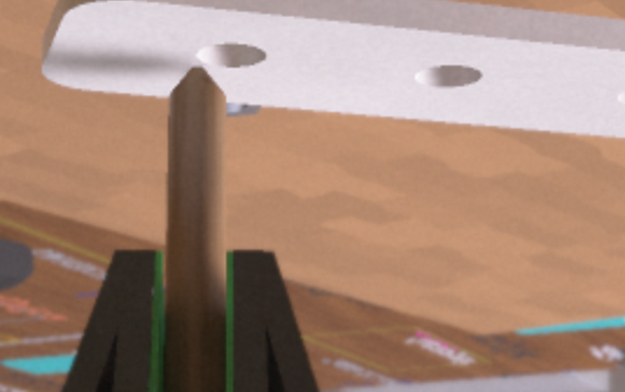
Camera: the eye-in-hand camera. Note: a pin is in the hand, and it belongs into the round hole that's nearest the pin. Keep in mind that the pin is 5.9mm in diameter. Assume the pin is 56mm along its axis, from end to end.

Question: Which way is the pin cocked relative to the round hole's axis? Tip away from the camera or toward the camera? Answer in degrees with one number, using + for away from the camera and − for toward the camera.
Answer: +17
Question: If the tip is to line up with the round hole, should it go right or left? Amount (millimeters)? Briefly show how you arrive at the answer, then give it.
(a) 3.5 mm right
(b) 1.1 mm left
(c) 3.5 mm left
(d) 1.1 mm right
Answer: Tip at (197,70), round hole at (231,55)
Gap along the axis ≈ 0.4 mm
Pushed straight in, it lands at (197,67)
Its miss has a component of 34.1 px left
Scale that way ≈ 9.72 px/mm
Offset = 34.1 / 9.72 = 3.5 mm
=> a
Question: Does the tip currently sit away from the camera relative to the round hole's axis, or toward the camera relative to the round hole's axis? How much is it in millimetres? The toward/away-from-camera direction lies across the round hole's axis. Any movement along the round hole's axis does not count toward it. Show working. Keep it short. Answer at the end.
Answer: Tip at (197,70), round hole at (231,55)
Gap along the axis ≈ 0.4 mm
Pushed straight in, it lands at (197,67)
Its miss has a component of 12.0 px away from the camera
Scale that way ≈ 3.3 px/mm
Offset = 12.0 / 3.3 = 3.6 mm
=> 3.6 mm away
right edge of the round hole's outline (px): (266,56)
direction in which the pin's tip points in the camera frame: [-0.01, -0.87, 0.49]
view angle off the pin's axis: 53 deg
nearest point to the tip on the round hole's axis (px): (231,59)
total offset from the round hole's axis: 5.1 mm
